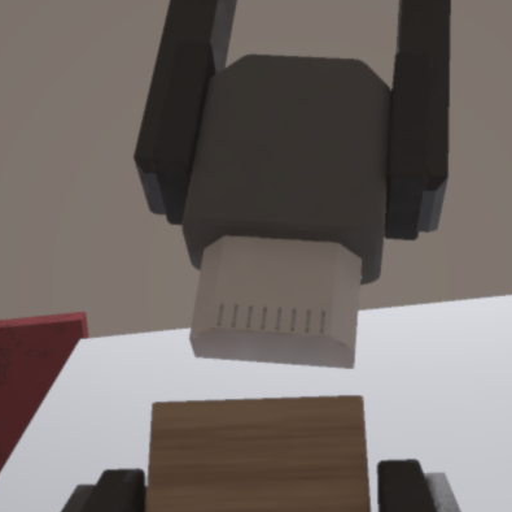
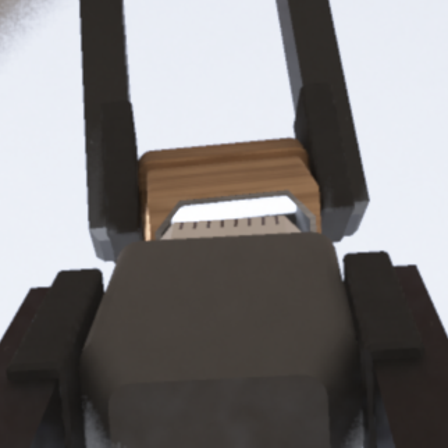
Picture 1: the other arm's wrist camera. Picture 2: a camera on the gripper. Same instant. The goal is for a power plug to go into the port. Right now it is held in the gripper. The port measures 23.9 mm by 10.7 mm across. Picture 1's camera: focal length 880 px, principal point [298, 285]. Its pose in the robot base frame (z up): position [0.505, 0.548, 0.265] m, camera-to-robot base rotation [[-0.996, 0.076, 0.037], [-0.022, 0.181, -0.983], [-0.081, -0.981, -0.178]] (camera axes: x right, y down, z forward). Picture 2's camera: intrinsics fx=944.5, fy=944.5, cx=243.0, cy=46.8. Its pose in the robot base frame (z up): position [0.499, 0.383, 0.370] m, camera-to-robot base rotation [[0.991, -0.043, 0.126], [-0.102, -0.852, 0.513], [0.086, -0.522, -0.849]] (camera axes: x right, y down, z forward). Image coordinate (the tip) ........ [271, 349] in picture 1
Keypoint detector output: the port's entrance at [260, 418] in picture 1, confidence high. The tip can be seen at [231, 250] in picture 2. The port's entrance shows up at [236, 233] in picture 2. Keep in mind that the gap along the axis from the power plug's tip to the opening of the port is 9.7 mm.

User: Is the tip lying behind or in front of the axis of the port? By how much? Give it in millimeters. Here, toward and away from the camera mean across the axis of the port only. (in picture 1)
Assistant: 1.1 mm in front

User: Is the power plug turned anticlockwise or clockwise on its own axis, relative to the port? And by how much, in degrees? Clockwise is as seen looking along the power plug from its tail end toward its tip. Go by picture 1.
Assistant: 0°

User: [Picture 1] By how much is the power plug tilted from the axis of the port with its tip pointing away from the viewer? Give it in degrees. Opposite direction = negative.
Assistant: +1

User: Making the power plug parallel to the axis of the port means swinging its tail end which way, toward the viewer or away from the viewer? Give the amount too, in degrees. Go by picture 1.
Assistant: 1° away

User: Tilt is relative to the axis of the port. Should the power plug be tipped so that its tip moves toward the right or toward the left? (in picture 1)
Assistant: Its tip should move toward the right.

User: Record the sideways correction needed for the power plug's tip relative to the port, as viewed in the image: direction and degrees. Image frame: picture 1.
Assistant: Right, 7°
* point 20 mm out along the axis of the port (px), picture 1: [259, 289]
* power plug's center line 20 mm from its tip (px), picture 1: [286, 228]
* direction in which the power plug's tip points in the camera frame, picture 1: [-0.09, 0.87, -0.49]
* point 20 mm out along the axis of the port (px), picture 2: [251, 283]
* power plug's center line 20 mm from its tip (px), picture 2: [227, 307]
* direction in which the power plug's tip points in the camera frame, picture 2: [0.01, -0.15, 0.99]
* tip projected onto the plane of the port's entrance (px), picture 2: [225, 227]
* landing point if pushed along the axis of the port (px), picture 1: [272, 415]

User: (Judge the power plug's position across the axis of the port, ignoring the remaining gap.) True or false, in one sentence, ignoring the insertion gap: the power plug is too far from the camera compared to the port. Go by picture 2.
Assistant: False, it is not too far from the camera.

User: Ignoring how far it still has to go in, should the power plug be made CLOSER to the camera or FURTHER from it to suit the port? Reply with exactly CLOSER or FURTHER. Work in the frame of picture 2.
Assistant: FURTHER
